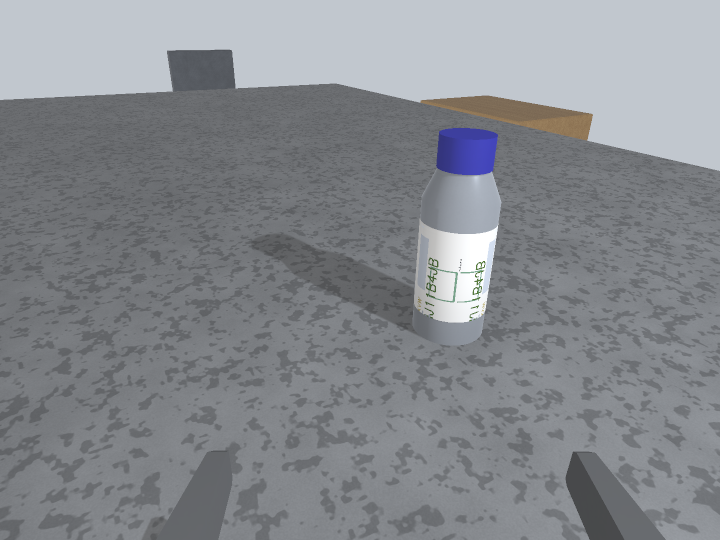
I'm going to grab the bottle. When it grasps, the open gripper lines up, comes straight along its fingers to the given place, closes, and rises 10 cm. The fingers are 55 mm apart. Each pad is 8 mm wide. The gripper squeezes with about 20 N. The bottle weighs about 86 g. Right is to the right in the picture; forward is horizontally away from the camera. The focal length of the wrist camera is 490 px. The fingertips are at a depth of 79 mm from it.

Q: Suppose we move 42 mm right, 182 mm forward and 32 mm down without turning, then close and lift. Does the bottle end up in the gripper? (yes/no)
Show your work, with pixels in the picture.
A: Open fingertips: (399, 228) and (504, 229)
Their height above the table: 62 mm
Way in: clear.
The fingers overlap it by 18 mm from their tips.
Width at the pads: 39 mm
Once gripped, the pads press on it about 5° from head-on.
Weight: about 86 g
Center of mass: (455, 248)
The pads can hold that.
Answer: yes

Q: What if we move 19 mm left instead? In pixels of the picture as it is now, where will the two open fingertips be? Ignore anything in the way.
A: (112, 463) and (452, 463)

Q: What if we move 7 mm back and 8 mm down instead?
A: (225, 538) and (575, 538)

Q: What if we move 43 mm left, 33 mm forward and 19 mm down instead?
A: (91, 409) and (322, 410)
